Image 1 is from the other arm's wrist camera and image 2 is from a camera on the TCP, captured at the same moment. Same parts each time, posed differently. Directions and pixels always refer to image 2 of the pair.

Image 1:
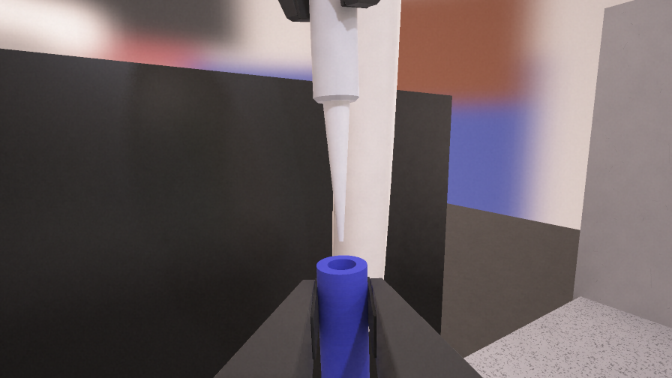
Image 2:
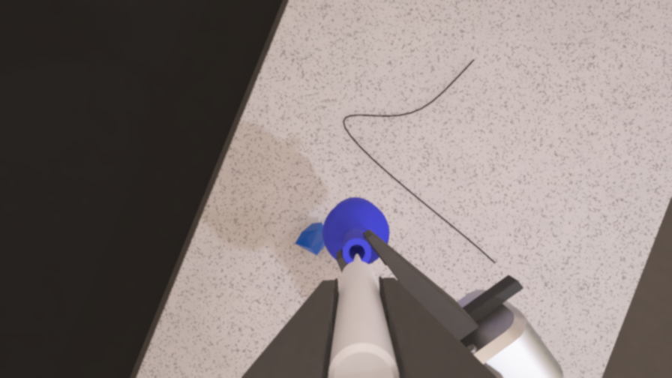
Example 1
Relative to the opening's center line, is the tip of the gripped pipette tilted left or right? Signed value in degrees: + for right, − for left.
0

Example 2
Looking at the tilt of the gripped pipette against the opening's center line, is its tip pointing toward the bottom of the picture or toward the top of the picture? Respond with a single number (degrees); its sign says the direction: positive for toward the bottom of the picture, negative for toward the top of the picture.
0

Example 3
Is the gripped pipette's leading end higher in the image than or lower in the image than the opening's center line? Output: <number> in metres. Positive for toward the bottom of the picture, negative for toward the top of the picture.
0.0000
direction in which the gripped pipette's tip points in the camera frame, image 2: [0.05, 0.00, 1.00]

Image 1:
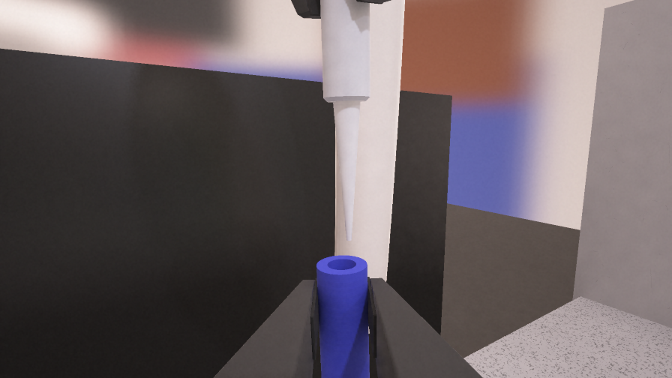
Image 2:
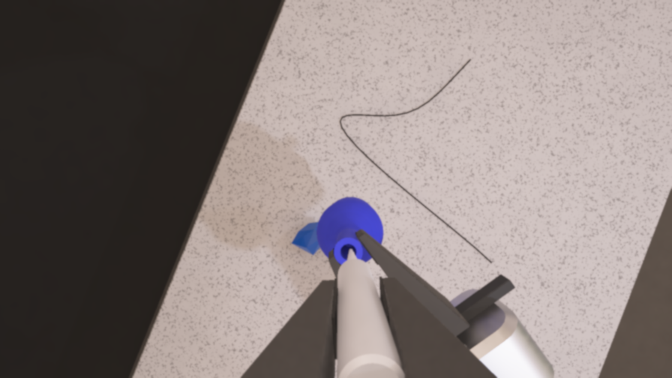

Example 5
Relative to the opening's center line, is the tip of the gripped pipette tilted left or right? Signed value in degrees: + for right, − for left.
-2

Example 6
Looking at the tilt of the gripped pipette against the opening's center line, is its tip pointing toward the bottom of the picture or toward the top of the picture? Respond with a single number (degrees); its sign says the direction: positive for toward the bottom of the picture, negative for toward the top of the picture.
-2

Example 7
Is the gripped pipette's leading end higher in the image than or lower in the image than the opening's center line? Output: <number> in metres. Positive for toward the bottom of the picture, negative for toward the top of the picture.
-0.0021
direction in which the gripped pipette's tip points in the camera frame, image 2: [0.00, -0.04, 1.00]

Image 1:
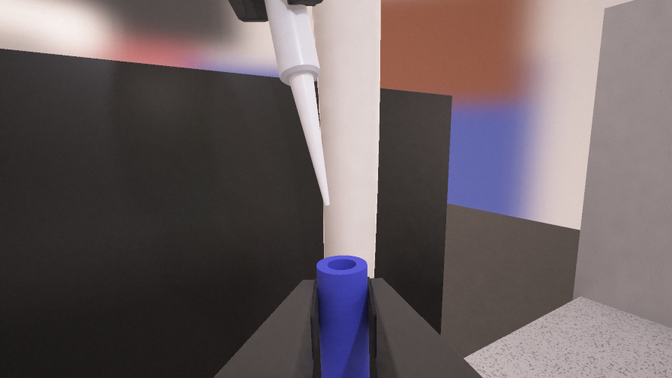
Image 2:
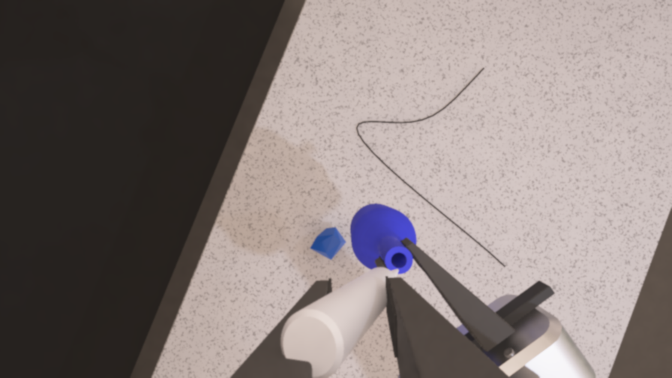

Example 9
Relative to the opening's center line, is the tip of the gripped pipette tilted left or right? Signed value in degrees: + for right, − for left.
+17

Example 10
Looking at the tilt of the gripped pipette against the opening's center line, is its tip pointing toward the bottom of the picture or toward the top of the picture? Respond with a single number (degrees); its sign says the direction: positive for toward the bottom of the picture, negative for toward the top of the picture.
+6

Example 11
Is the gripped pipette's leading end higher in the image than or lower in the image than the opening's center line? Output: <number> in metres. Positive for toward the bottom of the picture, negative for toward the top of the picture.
+0.0011
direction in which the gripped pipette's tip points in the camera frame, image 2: [0.32, 0.11, 0.94]
